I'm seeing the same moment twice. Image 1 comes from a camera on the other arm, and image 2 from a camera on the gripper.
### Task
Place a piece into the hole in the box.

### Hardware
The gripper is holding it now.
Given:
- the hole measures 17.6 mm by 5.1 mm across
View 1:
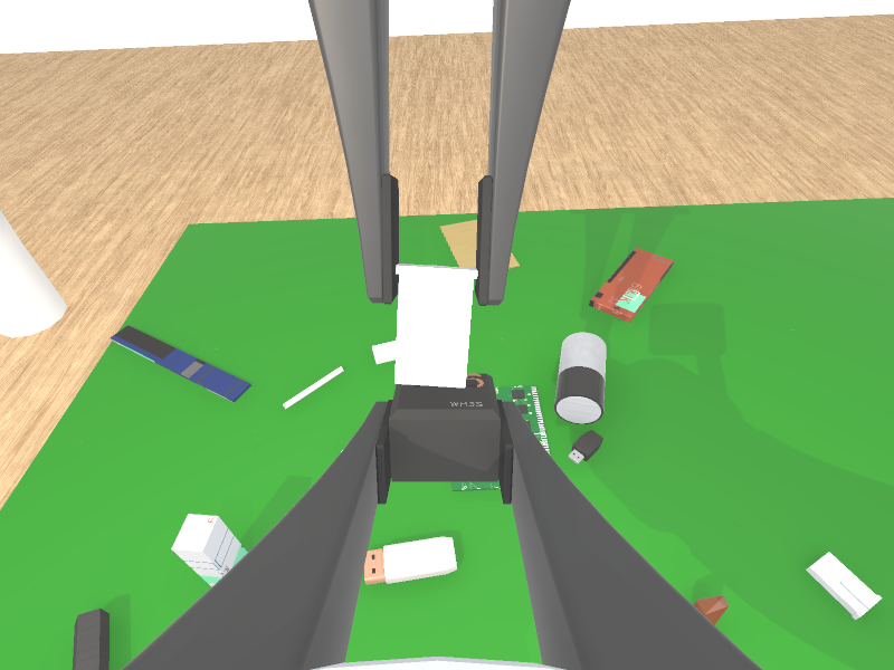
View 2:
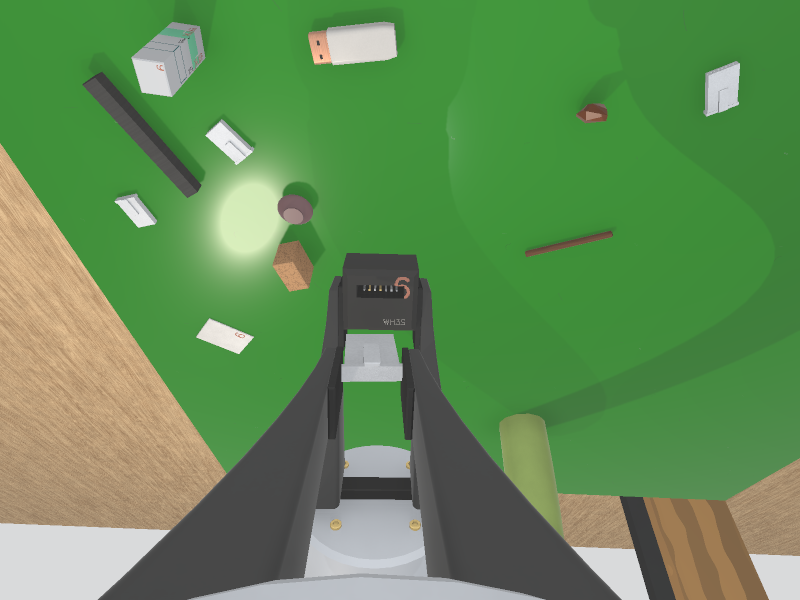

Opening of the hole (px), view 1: x=445, y=382
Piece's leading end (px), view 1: x=430, y=383
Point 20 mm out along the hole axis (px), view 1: x=444, y=314
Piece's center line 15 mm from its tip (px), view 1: x=433, y=323
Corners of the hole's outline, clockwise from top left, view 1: x=414, y=378, x=476, y=378, x=477, y=387, x=412, y=387
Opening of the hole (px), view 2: x=380, y=291
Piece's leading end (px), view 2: x=369, y=339
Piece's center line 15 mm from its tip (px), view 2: x=370, y=356
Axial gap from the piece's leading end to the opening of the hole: 0.76 cm
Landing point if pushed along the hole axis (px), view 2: x=370, y=329
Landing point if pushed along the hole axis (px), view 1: x=430, y=410
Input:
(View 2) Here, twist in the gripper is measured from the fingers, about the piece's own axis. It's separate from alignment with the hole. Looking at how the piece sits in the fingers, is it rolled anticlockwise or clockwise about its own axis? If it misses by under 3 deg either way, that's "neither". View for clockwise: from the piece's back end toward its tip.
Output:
neither
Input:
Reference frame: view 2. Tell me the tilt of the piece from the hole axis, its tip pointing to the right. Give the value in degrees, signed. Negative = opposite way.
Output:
-3
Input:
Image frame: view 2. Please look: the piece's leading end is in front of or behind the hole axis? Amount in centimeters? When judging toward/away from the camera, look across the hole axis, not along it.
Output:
1.59 cm behind
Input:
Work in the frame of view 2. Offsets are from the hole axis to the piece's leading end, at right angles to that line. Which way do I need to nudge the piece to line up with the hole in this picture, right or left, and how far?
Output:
Right, 2.8 mm
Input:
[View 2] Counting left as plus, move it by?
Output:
-2.8 mm
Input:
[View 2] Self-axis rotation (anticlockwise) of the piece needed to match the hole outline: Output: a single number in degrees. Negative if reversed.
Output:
0
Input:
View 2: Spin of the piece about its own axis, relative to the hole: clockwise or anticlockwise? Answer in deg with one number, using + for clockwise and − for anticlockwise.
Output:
0
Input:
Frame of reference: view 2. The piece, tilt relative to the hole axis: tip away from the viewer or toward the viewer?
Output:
Away
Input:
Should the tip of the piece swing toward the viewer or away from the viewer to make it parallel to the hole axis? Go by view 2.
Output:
Toward
